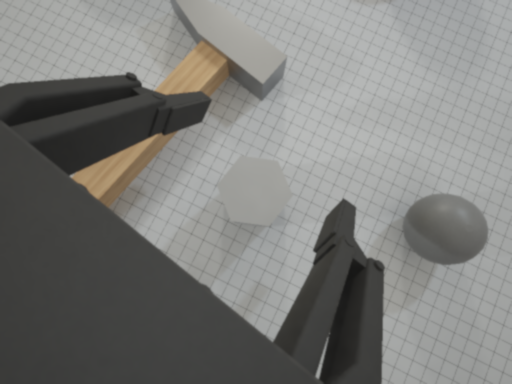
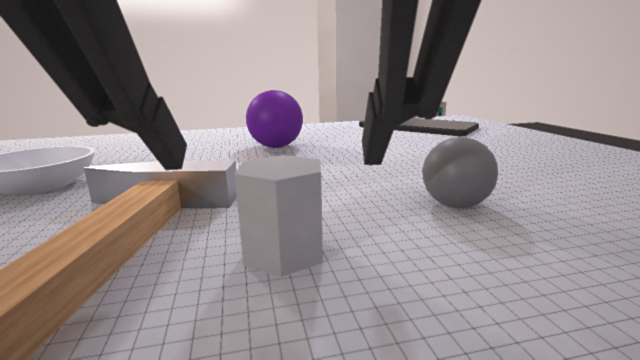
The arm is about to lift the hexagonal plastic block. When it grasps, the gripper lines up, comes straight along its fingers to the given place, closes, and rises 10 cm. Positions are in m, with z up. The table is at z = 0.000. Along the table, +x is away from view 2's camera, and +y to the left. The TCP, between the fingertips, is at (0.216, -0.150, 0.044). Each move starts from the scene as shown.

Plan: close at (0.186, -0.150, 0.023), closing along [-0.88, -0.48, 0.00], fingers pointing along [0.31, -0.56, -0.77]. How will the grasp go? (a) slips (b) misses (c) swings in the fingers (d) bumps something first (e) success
e

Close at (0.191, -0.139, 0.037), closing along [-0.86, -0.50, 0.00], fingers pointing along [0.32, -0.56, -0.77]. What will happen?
It slips out as the fingers close.

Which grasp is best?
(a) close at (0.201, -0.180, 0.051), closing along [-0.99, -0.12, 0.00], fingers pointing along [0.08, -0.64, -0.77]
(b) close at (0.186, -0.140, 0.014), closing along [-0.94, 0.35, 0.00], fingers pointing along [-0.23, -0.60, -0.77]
(b)

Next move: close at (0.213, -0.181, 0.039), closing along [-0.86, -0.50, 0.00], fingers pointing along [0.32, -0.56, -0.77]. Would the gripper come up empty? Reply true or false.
true

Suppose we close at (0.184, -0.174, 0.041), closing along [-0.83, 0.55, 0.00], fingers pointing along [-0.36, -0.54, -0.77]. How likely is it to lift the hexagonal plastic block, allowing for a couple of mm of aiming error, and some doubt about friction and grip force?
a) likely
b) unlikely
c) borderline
b

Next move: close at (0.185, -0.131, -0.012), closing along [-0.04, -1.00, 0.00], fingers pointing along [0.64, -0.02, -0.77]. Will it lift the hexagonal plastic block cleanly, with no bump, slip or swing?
No

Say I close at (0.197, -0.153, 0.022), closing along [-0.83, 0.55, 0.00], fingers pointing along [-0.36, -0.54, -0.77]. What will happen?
It's held firmly, and lifts cleanly.

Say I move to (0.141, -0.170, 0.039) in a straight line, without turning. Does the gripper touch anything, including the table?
No

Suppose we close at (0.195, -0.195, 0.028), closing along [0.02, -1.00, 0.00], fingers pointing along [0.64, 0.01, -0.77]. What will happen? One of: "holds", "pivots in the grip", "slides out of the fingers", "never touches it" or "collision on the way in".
collision on the way in

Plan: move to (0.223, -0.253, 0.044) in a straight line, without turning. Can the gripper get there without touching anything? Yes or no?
No
